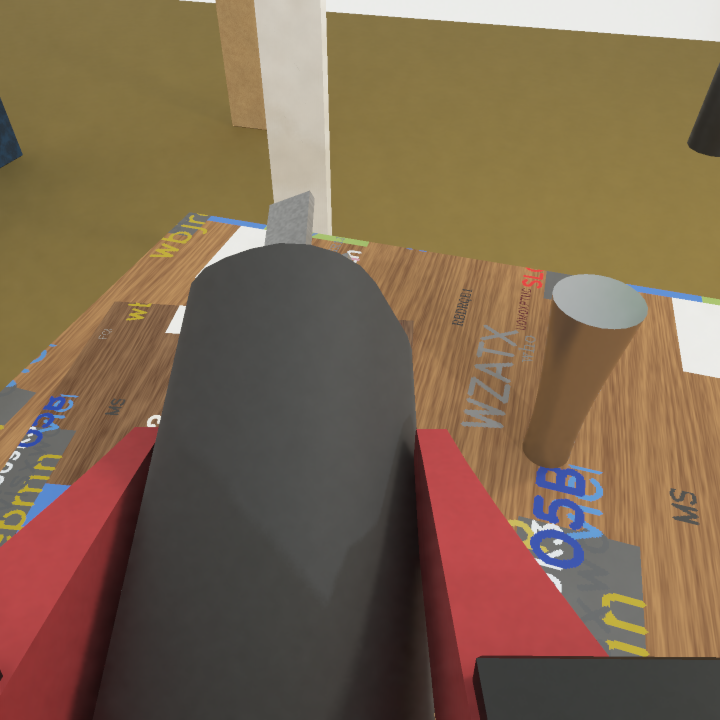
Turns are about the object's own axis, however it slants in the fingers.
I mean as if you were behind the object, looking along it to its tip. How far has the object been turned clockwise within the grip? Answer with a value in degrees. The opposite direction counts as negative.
-24
